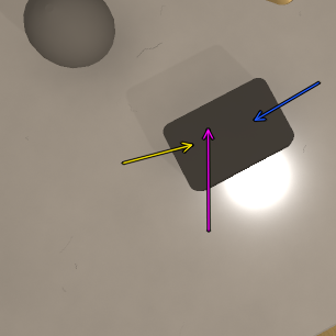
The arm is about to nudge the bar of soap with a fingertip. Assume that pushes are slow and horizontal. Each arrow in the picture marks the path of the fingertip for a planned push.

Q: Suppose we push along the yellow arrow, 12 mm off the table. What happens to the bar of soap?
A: It slides along with almost no turn.
